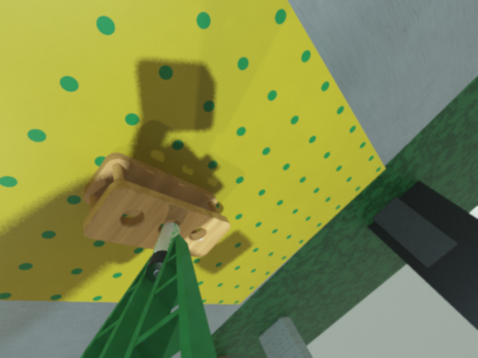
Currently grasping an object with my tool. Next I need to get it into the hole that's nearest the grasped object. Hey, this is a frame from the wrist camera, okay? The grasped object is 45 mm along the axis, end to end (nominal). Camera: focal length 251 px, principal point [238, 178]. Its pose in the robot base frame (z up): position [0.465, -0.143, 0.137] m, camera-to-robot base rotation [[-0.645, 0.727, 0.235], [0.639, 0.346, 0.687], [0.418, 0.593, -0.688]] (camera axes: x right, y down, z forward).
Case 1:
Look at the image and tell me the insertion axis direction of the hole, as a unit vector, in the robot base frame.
[0.00, 0.00, -1.00]
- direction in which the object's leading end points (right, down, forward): [-0.15, -0.20, 0.97]
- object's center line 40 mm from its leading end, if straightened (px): [190, 291]
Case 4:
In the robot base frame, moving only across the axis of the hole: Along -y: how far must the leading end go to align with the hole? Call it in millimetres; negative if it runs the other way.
0.0
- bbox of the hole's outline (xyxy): [159, 220, 179, 234]
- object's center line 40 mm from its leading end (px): [160, 267]
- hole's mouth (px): [169, 227]
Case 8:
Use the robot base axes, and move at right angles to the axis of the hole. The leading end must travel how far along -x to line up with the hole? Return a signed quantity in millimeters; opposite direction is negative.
-0.6
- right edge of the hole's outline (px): [178, 224]
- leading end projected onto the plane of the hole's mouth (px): [169, 227]
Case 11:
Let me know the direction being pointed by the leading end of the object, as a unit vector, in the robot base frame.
[0.17, 0.50, -0.85]
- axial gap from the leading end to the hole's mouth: 2.7 mm
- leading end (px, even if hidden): [170, 230]
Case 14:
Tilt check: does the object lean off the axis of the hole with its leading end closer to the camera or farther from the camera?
farther
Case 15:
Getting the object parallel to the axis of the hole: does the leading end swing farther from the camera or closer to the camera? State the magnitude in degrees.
closer, 29.5 deg
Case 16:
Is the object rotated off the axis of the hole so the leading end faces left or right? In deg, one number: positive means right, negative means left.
12.8
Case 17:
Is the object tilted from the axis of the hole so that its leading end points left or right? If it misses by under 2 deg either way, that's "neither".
right
